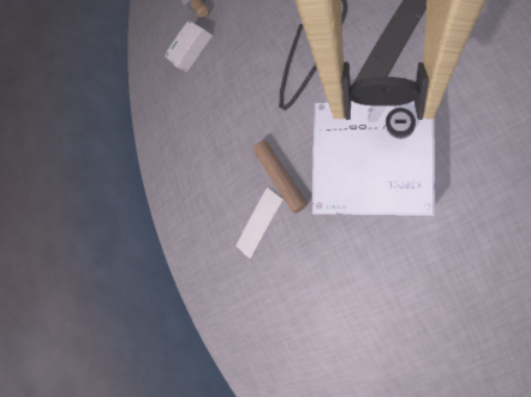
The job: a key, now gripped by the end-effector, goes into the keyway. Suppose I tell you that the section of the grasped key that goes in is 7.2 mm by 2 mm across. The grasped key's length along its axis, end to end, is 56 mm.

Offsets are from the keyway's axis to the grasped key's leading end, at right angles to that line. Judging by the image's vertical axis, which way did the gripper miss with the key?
Down
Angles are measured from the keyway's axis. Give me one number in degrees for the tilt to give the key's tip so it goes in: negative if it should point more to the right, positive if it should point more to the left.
-13°
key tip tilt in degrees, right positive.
-13
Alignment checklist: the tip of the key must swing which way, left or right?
right
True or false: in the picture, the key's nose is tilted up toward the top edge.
True
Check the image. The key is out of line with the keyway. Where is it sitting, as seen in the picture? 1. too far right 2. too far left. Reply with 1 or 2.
2
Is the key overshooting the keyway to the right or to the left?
left
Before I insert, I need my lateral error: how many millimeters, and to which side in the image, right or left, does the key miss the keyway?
16.2 mm, left
